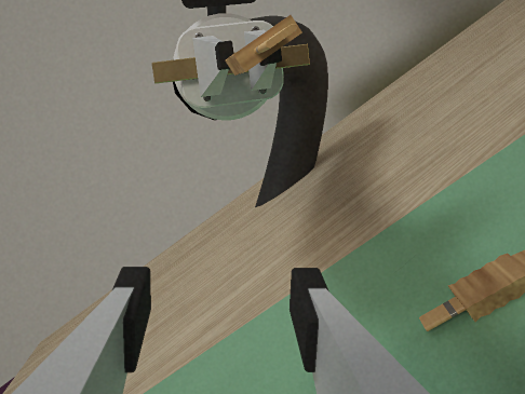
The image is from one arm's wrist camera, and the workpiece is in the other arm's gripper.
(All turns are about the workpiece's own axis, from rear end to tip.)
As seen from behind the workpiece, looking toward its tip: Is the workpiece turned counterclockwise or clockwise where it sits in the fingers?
Clockwise
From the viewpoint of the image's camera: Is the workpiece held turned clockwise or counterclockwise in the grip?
Counterclockwise
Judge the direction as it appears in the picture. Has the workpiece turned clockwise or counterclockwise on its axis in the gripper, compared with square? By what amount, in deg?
27° counterclockwise
